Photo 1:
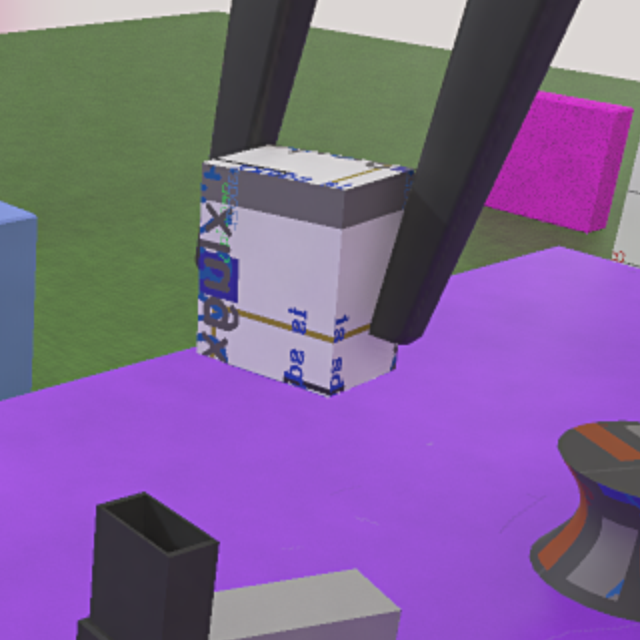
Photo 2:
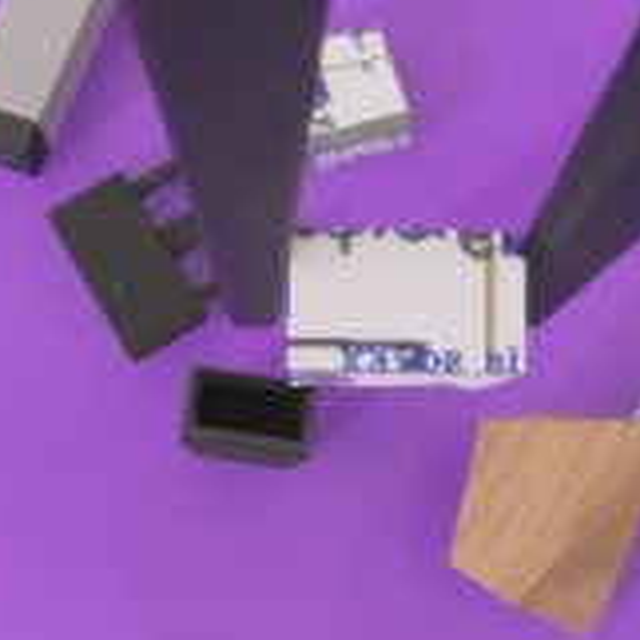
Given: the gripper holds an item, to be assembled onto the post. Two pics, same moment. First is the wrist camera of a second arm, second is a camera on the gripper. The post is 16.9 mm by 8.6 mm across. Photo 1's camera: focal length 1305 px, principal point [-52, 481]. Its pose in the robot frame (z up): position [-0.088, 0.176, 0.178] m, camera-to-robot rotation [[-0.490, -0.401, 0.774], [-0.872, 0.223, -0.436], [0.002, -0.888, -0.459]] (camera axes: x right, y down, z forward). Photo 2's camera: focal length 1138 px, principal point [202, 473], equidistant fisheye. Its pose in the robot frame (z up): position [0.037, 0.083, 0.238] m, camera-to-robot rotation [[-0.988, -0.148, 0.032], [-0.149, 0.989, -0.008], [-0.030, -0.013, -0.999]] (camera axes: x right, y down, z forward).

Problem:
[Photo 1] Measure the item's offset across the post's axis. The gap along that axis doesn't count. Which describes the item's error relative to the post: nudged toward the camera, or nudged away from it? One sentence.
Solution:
It's nudged toward the camera.
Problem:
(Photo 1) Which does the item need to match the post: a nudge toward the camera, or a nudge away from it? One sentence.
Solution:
It needs a nudge away from the camera.
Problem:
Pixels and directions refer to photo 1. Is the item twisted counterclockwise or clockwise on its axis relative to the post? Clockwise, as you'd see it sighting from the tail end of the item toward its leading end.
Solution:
Counterclockwise
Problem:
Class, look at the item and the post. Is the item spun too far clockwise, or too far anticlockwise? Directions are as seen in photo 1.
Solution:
anticlockwise
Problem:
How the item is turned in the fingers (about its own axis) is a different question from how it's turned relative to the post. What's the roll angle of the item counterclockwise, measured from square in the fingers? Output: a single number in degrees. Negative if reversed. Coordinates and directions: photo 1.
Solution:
-1.2
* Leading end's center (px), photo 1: [293, 363]
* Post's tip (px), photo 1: [156, 522]
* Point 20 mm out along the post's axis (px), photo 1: [167, 390]
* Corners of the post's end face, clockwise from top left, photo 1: [96, 504], [144, 491], [219, 541], [169, 557]
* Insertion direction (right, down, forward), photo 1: [0.00, 0.89, 0.46]
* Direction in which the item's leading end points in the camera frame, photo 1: [0.06, 0.90, 0.44]
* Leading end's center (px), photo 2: [386, 328]
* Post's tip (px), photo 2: [250, 405]
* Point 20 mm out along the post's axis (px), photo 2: [252, 392]
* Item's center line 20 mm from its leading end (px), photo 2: [403, 306]
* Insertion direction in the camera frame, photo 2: [0.03, 0.01, 1.00]
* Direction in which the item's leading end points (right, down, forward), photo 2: [0.08, -0.02, 1.00]
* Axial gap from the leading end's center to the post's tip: 27 mm
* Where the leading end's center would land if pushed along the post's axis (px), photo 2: [359, 356]
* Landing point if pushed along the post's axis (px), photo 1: [268, 550]
